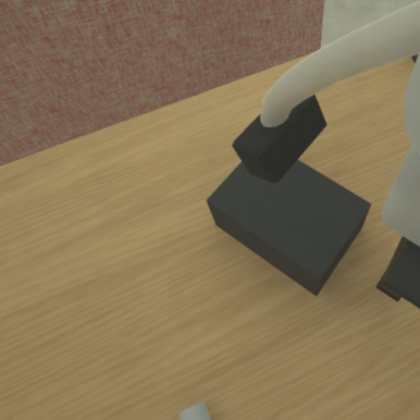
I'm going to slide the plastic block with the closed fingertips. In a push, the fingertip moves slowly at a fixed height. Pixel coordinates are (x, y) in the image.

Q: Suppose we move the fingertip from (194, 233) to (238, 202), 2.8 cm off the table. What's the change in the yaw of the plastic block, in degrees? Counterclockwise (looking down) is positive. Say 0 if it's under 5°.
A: -18
